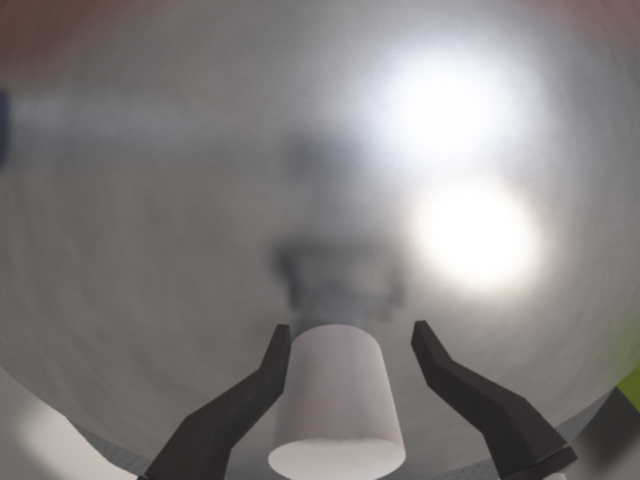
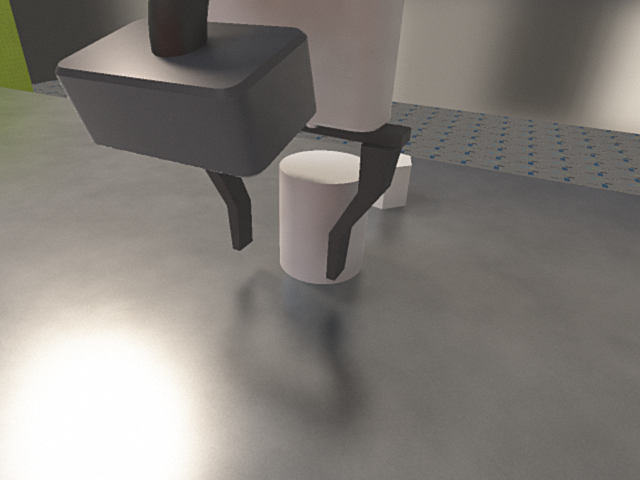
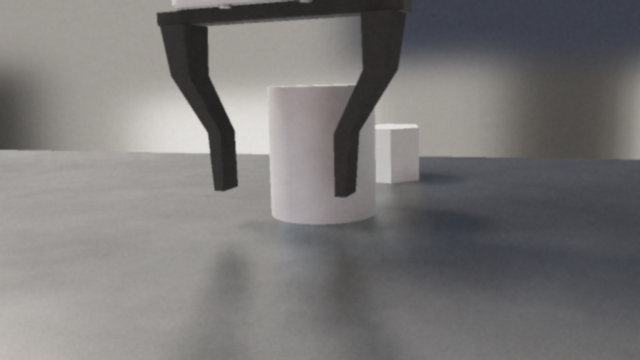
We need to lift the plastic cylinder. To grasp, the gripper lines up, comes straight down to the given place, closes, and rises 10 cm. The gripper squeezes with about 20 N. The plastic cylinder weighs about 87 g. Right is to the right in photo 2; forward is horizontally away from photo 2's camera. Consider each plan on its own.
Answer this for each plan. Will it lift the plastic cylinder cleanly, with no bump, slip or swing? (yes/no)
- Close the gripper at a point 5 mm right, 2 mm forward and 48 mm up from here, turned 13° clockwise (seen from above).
no
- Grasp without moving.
no
